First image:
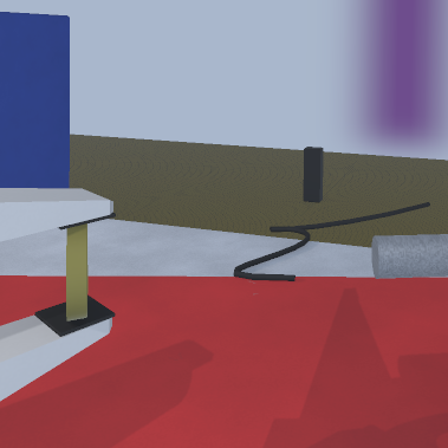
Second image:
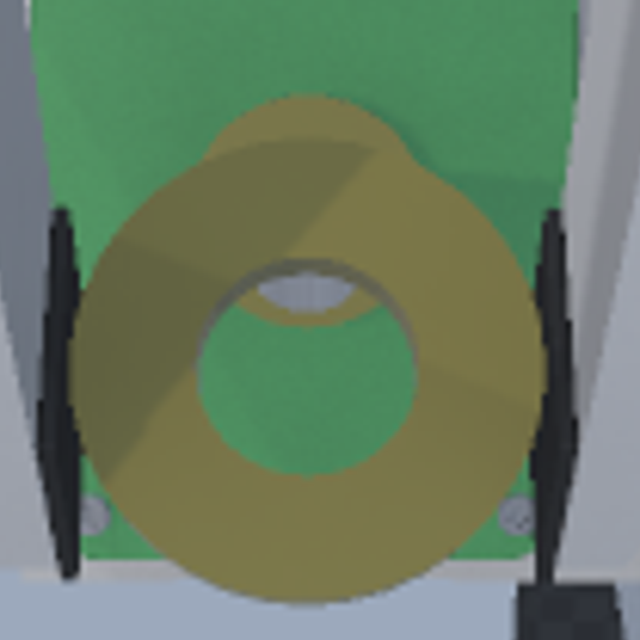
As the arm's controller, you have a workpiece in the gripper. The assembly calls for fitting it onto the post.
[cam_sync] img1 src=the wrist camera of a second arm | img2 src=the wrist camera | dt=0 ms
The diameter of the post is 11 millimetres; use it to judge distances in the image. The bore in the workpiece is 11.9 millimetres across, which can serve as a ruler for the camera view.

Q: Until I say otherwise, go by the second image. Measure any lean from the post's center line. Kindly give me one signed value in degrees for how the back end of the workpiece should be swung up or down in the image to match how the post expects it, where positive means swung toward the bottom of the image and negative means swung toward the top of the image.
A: +17°

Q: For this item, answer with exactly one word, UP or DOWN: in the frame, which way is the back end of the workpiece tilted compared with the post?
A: UP
